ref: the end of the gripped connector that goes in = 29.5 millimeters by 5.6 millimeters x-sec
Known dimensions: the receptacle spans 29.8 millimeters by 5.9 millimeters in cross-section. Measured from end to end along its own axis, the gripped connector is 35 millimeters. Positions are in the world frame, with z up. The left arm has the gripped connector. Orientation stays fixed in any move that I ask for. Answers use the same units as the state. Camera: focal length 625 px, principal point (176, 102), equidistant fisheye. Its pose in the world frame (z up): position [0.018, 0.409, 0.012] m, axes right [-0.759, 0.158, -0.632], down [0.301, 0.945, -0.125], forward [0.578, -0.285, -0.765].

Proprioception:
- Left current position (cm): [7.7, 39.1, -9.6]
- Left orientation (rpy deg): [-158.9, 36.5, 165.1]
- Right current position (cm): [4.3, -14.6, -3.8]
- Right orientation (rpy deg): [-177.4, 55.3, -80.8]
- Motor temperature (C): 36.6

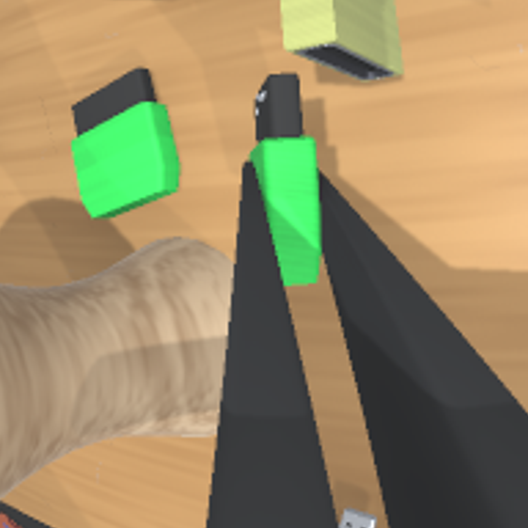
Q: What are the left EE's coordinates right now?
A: [7.7, 39.1, -9.6]
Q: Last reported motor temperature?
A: 36.6 C
